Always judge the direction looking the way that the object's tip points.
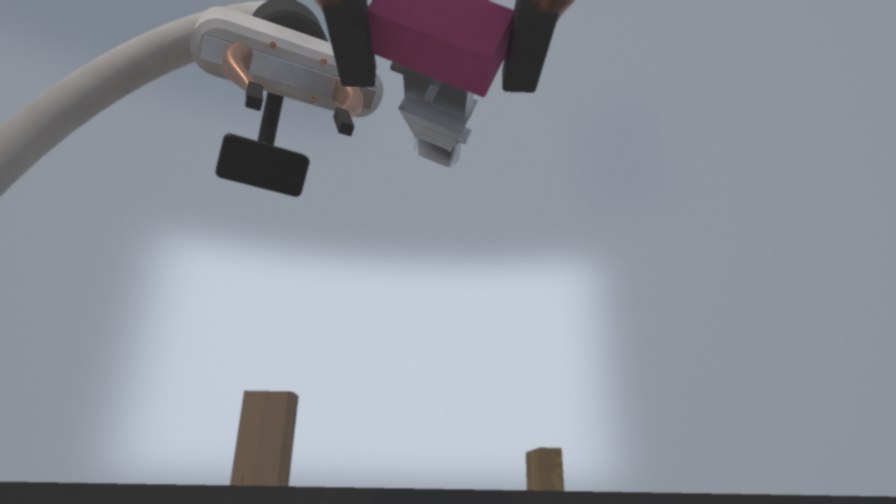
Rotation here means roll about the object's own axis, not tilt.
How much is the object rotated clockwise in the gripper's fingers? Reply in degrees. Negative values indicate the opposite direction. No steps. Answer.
23.0
